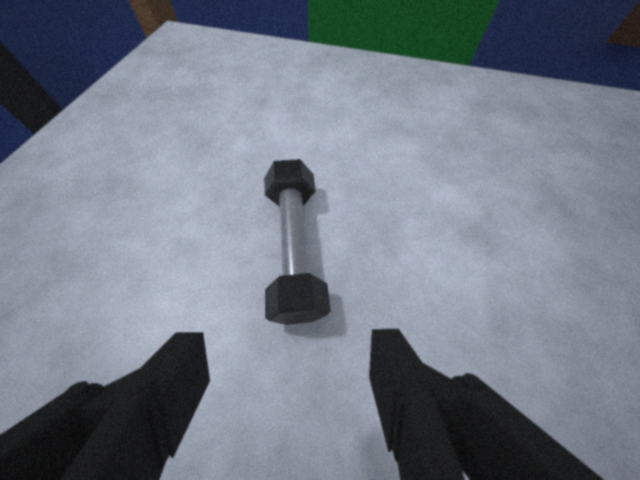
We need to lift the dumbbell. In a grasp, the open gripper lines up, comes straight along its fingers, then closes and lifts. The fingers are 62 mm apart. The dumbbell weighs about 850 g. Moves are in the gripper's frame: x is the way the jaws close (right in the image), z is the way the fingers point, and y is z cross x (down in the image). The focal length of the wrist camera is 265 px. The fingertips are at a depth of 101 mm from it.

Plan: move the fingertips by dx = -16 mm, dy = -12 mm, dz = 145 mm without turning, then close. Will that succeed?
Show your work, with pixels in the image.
Open fingertips: [249, 232] and [319, 231]
Their height above the table: 48 mm
Way in: clear.
Between the pads: nothing. They close 6 mm to the side of it.
Answer: No
